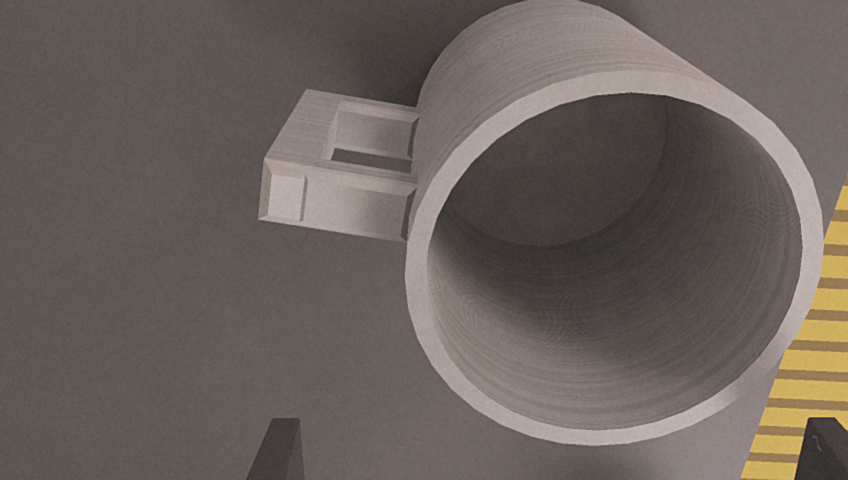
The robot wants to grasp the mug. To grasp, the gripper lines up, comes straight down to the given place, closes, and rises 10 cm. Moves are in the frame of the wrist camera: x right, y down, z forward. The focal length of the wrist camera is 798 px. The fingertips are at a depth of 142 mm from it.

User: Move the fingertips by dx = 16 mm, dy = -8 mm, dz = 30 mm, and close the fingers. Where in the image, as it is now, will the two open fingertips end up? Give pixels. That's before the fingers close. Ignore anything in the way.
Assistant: (397, 386) and (806, 385)

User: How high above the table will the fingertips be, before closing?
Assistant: 67 mm

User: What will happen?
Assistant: A finger catches its edge, and pushes it aside.

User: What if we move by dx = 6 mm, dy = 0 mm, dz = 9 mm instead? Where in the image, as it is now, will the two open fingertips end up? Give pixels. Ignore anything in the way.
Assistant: (342, 450) and (808, 449)

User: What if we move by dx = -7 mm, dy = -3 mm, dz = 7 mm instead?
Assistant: (272, 438) and (743, 437)
